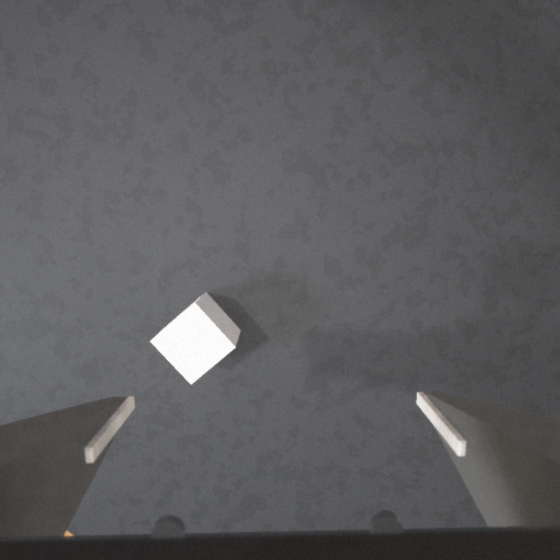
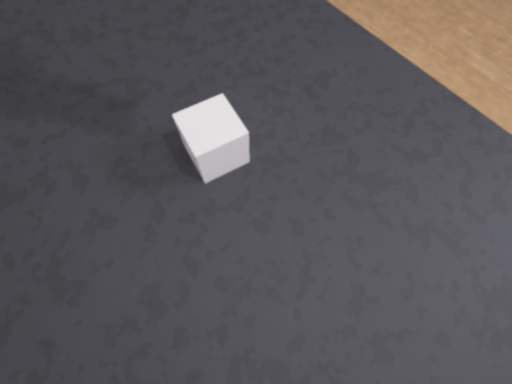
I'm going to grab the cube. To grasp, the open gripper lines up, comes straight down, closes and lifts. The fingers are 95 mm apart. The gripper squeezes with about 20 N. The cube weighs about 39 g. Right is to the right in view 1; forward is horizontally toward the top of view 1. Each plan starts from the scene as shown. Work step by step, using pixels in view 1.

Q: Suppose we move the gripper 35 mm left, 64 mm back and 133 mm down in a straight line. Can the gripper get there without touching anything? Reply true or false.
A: Path of the gripper's tip: (276, 399) to (226, 396)
Height above the table: 126 mm to -7 mm
After 144 mm, a finger hits the table at (157, 395).
Answer: false

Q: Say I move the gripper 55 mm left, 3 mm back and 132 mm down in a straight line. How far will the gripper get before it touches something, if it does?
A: Path of the gripper's tip: (276, 399) to (196, 313)
Height above the table: 126 mm to -6 mm
After 137 mm, a finger hits the table at (125, 314).
Answer: About 137 mm

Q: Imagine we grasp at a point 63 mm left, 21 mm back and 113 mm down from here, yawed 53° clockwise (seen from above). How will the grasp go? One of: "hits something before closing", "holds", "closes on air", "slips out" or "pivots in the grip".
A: Open fingertips: (129, 292) and (224, 403)
Their height above the table: 13 mm
Way in: clear.
The fingers overlap it by 22 mm from their tips.
Width at the pads: 34 mm
Once gripped, the pads press on it head-on.
Weight: about 39 g
Center of mass: (199, 335), 18 mm horizontally from the middle of where it's gripped
The pads can hold that.
Answer: holds

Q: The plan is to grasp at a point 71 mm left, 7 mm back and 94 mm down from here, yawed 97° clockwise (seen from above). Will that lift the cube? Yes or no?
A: Open fingertips: (150, 412) and (161, 257)
Their height above the table: 32 mm
Way in: clear.
The fingers overlap it by 3 mm from their tips.
They meet a corner or a slope.
That's too steep for friction to hold.
Answer: No
